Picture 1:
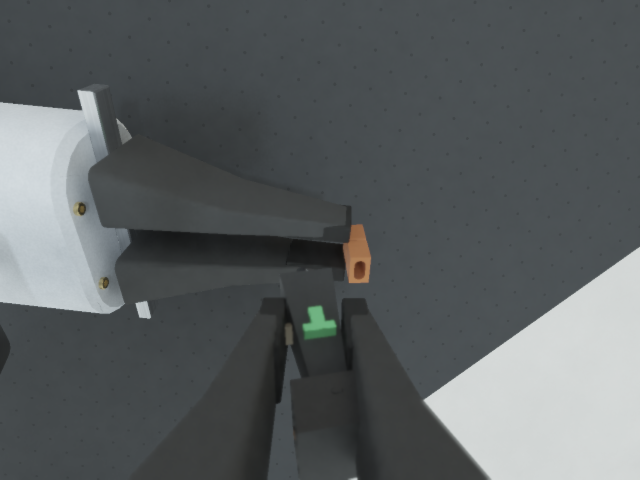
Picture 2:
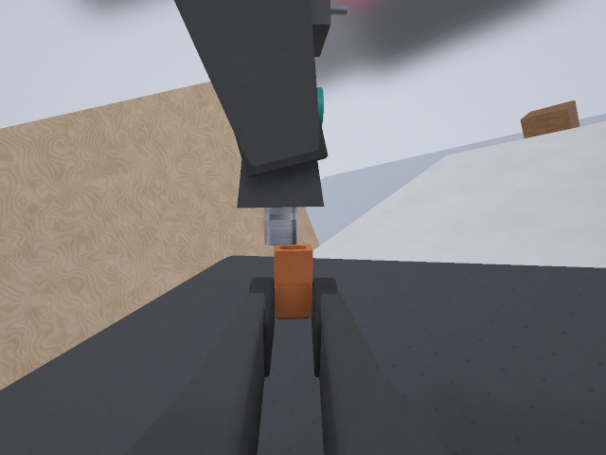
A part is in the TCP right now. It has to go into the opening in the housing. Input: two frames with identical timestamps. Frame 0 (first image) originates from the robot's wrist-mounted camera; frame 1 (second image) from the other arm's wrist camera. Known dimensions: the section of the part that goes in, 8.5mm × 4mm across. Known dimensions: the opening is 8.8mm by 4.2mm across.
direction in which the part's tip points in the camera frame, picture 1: [-0.18, -0.55, 0.82]
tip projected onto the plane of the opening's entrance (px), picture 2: (281, 271)
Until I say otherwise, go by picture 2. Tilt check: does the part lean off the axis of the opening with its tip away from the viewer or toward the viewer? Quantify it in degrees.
8° toward
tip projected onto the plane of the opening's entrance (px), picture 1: (301, 262)
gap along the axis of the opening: 0.0075 m
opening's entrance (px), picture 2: (292, 247)
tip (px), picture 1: (301, 276)
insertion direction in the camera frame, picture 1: [-0.05, -0.56, 0.82]
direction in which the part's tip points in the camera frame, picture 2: [0.01, 0.99, 0.10]
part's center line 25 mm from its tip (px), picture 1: (314, 328)
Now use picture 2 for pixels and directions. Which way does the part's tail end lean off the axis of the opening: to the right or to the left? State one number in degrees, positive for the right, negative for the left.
-1
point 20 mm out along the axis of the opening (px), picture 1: (367, 308)
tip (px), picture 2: (281, 244)
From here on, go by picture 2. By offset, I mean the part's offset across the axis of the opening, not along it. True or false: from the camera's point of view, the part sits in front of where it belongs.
True
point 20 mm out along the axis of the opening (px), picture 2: (292, 185)
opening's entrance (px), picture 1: (359, 270)
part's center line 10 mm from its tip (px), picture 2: (280, 205)
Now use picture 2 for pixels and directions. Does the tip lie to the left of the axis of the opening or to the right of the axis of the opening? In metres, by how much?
0.0034 m left
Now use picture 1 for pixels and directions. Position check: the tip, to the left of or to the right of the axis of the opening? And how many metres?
0.0210 m left
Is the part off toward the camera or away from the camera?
toward the camera
